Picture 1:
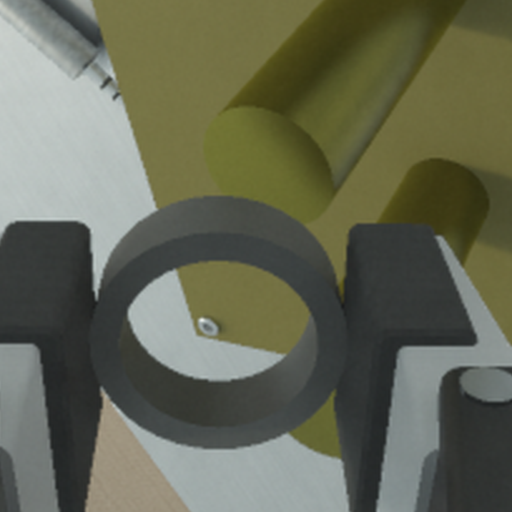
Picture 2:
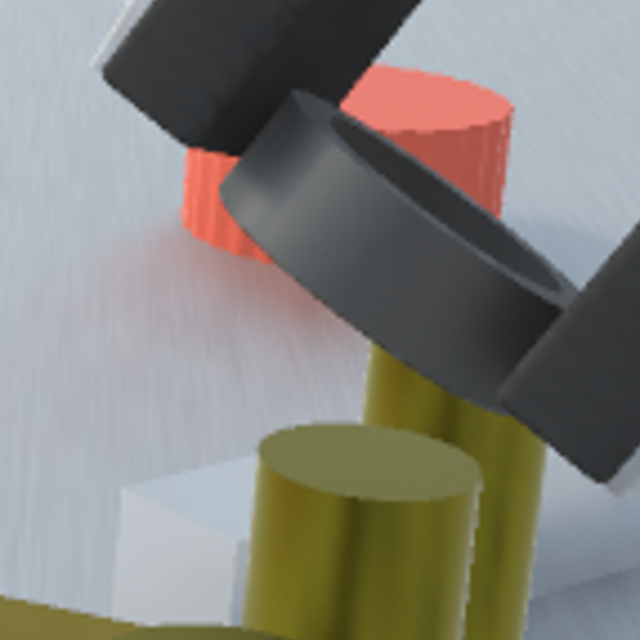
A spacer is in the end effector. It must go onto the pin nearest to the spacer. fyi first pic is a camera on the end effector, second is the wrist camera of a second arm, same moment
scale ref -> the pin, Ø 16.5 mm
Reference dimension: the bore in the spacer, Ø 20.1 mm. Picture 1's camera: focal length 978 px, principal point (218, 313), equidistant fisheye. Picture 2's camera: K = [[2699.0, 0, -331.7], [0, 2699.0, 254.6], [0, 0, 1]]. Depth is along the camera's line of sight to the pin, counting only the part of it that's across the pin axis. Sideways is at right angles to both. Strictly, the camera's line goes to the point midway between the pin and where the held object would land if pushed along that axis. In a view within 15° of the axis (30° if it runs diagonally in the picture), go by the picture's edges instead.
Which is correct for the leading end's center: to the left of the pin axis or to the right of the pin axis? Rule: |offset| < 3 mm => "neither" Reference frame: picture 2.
neither
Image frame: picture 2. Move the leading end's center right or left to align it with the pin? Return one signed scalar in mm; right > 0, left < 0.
1.4
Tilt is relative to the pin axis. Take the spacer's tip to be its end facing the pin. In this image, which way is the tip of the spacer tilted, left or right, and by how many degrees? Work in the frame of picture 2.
Left, 32 degrees
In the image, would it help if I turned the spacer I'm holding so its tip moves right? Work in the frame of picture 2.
Yes
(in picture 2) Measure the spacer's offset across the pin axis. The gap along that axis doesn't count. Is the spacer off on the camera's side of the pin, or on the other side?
the camera's side
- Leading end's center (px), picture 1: (218, 304)
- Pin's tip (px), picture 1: (266, 168)
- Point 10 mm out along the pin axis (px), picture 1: (225, 221)
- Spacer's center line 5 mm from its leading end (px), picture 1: (218, 329)
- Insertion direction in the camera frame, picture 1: [0.47, -0.66, 0.59]
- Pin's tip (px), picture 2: (368, 460)
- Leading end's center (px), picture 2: (365, 299)
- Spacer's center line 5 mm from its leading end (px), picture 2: (410, 244)
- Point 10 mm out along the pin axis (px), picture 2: (382, 334)
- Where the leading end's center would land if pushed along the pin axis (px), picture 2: (344, 493)
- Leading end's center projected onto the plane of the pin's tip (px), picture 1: (278, 222)
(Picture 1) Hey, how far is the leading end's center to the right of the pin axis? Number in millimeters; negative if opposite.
4.8
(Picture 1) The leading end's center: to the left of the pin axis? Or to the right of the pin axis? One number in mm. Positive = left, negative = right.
-4.8
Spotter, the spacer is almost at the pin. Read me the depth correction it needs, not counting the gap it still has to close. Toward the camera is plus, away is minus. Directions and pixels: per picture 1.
+6.1 mm
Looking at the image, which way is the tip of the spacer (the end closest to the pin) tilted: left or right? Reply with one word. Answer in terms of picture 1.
left
